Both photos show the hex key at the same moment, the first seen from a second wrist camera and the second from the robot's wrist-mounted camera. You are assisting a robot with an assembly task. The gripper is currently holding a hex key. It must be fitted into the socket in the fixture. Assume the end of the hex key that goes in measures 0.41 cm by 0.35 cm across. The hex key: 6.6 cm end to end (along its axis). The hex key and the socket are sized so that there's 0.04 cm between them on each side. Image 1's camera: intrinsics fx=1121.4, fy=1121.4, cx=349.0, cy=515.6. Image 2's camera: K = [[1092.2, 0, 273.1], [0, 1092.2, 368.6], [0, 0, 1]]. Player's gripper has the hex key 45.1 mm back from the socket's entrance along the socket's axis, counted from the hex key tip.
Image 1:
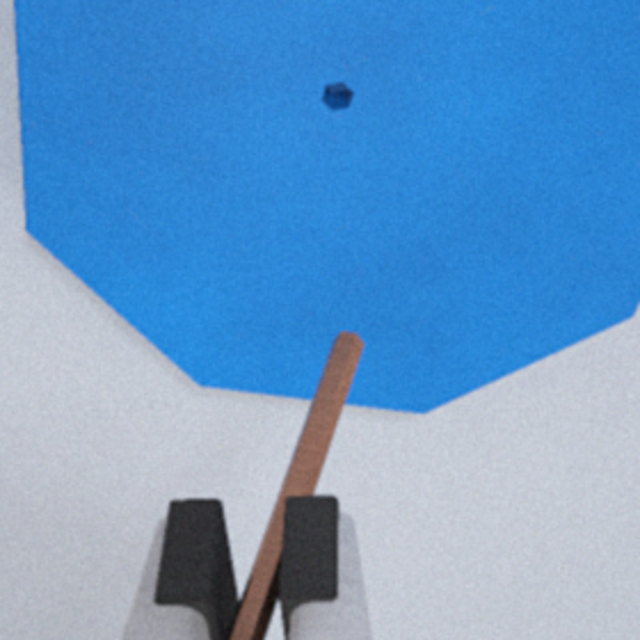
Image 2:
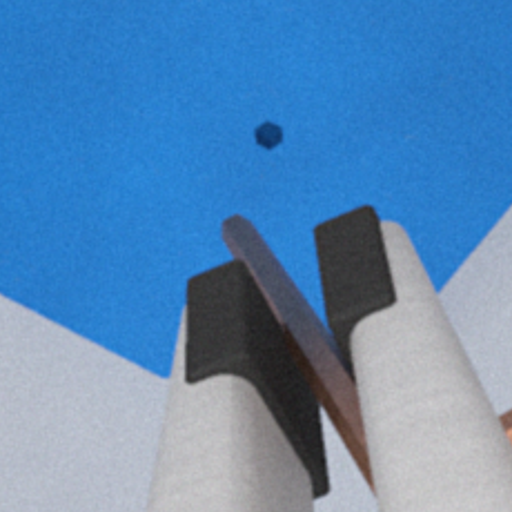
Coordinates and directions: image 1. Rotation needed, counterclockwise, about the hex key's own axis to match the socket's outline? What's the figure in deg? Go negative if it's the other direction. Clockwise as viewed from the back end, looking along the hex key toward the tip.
10
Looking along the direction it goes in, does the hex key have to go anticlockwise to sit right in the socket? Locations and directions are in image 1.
Yes
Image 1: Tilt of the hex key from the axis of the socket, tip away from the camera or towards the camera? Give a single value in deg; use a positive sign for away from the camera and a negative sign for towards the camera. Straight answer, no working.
-4
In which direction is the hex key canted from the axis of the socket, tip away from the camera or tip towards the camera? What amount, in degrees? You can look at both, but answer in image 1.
towards, 4°
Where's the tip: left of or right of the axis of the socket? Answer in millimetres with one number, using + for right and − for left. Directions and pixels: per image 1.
1.6
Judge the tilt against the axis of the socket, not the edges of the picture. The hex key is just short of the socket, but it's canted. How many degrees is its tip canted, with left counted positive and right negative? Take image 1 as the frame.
-15°
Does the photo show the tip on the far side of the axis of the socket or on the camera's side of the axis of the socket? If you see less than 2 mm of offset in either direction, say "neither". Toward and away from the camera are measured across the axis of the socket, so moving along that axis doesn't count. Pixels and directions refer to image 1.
far side
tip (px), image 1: (349, 340)
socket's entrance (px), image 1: (337, 96)
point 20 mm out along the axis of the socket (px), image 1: (337, 177)
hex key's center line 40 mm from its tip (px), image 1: (258, 603)
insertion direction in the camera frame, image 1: [0.00, -0.78, 0.62]
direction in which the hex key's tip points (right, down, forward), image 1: [0.25, -0.80, 0.55]
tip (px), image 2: (235, 228)
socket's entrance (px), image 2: (268, 135)
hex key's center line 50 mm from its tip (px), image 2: (351, 407)
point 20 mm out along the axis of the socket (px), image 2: (269, 187)
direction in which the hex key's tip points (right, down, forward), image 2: [-0.22, -0.40, 0.89]
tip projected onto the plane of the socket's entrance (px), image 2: (242, 99)
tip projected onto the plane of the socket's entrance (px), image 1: (348, 138)
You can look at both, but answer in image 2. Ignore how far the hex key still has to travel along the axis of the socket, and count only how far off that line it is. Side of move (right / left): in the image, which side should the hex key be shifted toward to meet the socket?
Right
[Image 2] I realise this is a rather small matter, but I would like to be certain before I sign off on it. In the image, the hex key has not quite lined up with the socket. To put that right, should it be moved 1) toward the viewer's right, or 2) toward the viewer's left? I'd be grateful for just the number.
1
